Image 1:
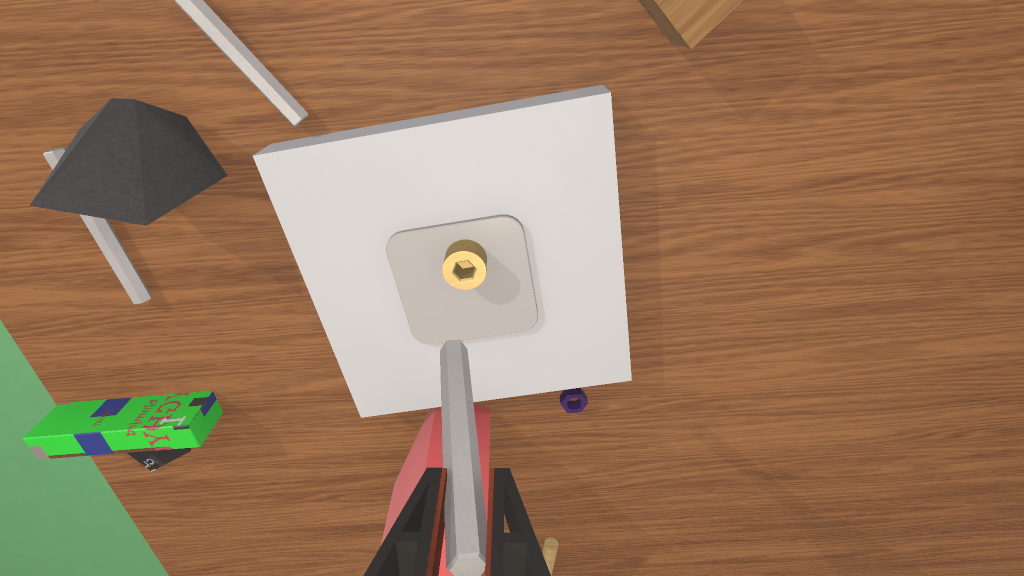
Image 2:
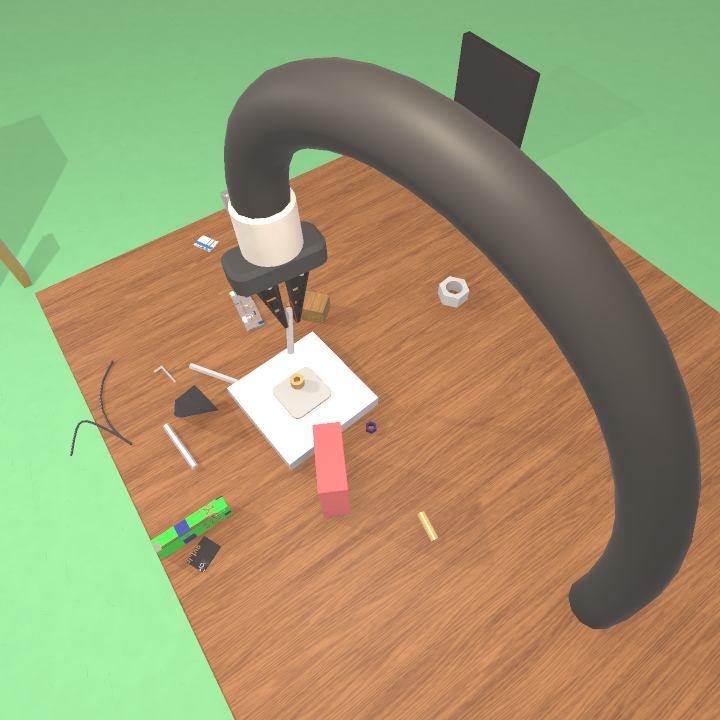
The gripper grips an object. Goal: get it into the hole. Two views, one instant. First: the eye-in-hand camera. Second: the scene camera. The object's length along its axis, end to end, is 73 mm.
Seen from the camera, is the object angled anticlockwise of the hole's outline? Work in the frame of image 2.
No
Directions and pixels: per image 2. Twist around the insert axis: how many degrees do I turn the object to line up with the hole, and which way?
11°, counterclockwise
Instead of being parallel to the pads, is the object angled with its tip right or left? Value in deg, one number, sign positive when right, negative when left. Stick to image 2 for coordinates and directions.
-8
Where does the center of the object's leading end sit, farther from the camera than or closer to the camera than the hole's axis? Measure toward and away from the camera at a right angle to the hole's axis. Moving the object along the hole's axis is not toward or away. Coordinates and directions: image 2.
Farther
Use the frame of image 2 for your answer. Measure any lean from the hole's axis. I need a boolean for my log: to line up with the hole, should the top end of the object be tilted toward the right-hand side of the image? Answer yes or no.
no
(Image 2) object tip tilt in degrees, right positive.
-6
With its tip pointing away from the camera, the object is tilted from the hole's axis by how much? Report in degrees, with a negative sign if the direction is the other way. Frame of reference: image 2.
-4
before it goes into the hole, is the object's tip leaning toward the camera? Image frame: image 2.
yes
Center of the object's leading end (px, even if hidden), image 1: (453, 349)
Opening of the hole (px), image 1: (464, 270)
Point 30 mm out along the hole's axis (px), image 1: (458, 309)
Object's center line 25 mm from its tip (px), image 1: (457, 401)
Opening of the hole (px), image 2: (296, 379)
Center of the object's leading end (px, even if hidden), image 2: (290, 352)
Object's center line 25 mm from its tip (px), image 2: (290, 338)
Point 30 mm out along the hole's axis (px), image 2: (294, 366)
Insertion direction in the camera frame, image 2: [0.02, 0.55, 0.84]
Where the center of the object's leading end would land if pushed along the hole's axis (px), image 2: (296, 377)
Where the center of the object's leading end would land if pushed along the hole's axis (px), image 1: (465, 264)
